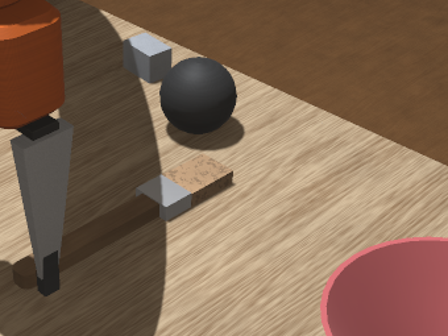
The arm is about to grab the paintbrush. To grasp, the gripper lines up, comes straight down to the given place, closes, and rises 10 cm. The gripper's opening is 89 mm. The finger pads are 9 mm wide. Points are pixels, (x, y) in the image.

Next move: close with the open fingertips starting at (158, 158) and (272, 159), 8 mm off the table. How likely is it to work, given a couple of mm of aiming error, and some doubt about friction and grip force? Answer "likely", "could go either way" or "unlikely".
unlikely
